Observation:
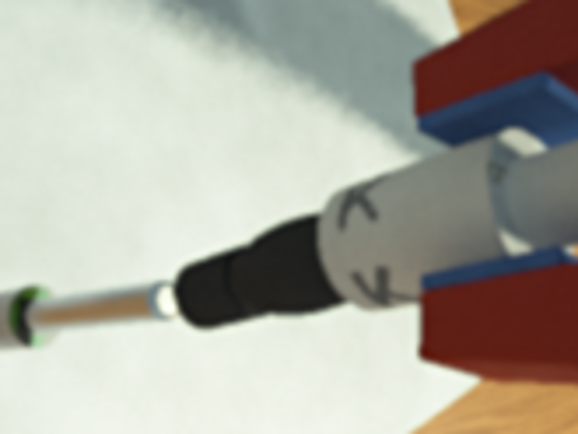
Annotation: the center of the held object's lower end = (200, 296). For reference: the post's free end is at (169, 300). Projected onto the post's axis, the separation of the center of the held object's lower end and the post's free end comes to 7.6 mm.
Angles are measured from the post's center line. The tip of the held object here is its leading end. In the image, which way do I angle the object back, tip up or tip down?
Tip up

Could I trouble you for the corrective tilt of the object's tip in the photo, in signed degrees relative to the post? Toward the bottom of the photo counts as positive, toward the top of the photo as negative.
-6°

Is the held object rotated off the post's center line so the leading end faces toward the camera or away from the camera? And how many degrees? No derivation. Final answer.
Away, 4°

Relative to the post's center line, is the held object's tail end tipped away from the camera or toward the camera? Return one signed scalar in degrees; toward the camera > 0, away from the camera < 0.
+4

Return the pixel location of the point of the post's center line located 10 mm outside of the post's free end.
(210, 295)

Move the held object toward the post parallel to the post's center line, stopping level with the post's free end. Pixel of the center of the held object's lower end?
(169, 299)

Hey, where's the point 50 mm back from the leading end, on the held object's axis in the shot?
(460, 223)

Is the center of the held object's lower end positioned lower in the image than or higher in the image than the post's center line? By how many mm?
0 mm

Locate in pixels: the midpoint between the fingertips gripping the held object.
(457, 218)
